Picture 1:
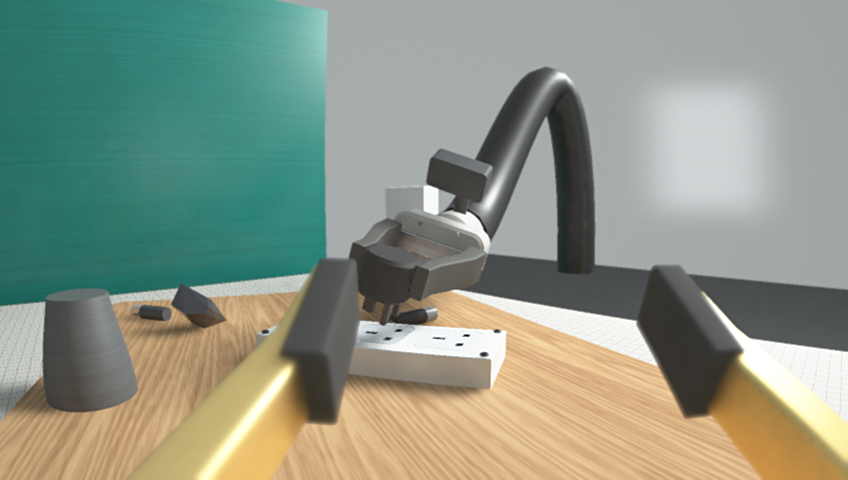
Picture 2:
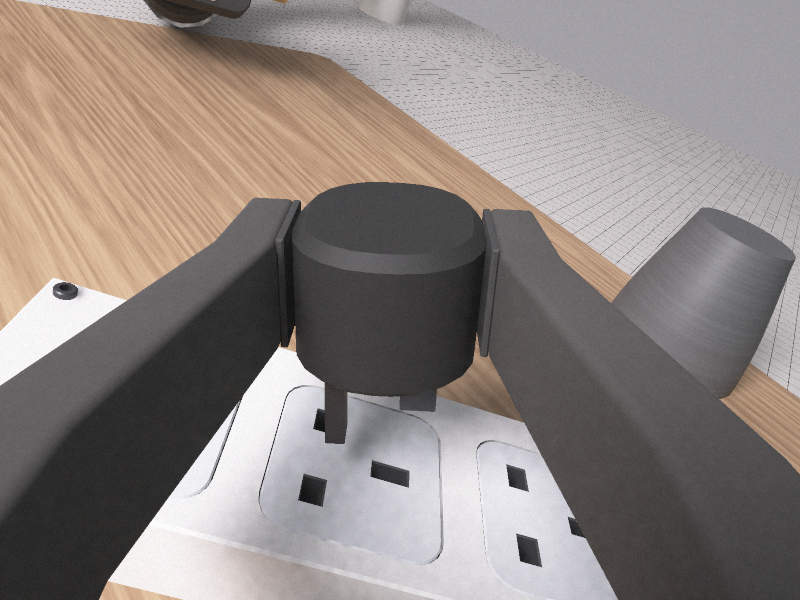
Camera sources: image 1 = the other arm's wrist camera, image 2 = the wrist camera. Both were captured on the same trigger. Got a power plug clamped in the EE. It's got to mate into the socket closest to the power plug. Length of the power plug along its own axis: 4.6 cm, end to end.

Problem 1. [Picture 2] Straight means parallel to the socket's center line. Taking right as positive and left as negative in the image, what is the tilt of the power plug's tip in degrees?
18°

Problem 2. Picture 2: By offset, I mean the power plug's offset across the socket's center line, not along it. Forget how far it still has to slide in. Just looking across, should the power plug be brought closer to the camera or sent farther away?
closer

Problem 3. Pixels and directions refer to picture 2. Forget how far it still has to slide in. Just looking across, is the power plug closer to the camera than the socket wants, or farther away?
farther away
